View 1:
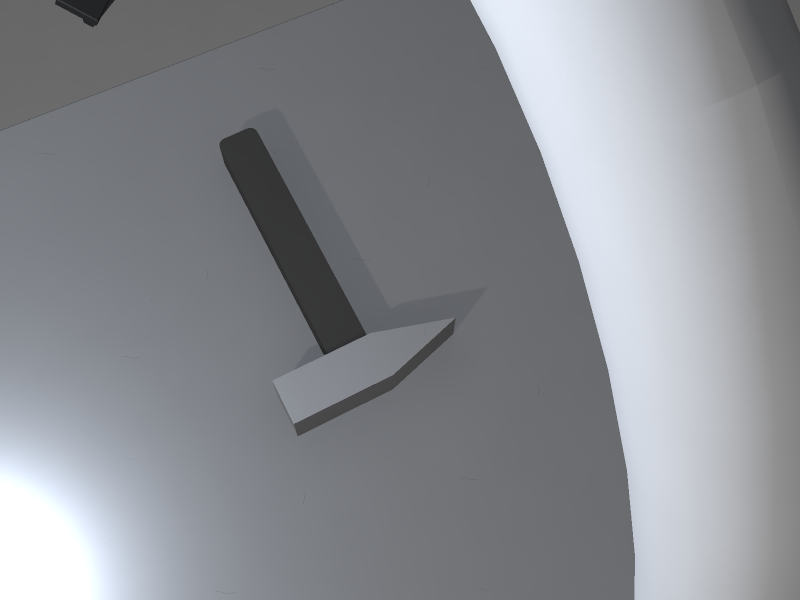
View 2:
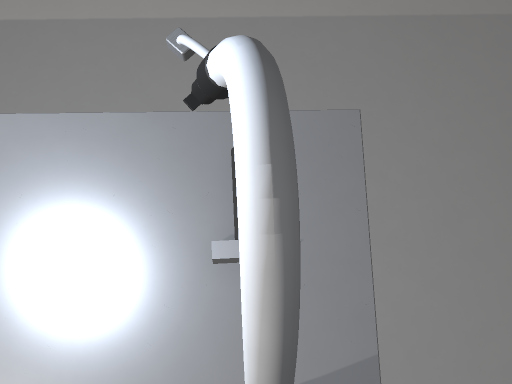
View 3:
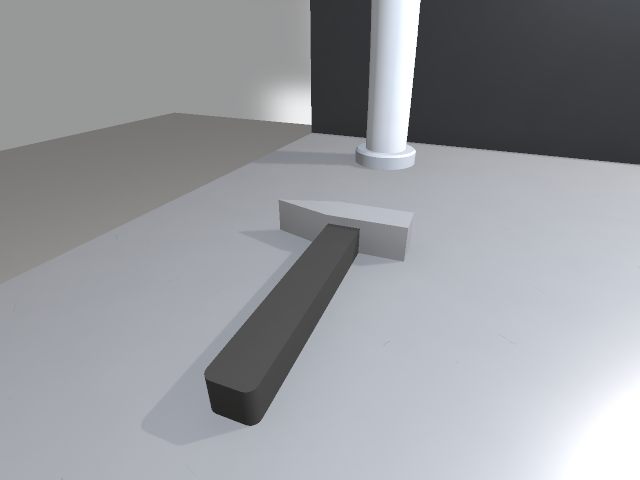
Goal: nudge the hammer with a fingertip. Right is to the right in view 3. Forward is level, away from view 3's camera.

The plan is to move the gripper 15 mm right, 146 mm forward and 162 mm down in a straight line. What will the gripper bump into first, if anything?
The hammer
